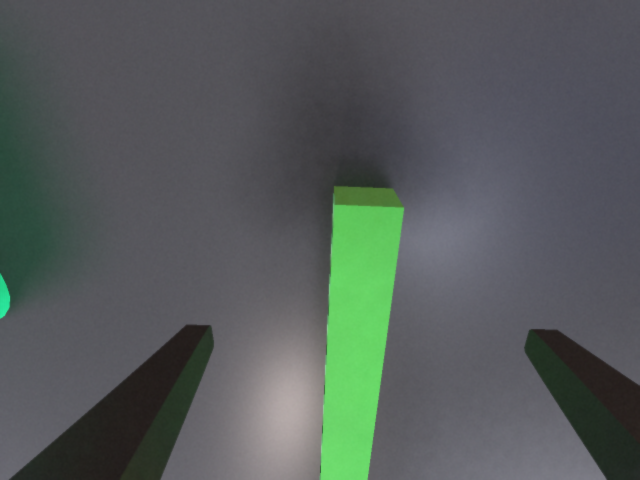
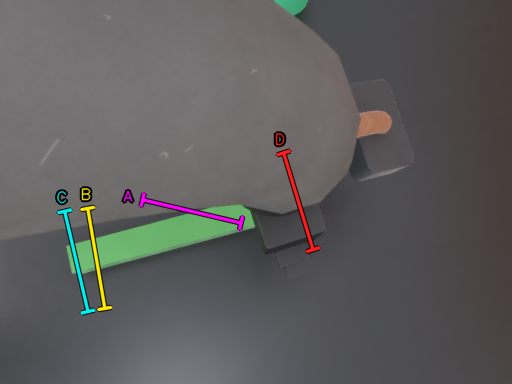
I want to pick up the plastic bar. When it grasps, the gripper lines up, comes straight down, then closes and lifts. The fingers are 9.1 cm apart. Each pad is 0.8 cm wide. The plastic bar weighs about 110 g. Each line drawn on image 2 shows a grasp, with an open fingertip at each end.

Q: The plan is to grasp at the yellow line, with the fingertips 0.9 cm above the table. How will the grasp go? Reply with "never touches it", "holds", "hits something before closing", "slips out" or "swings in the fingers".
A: holds
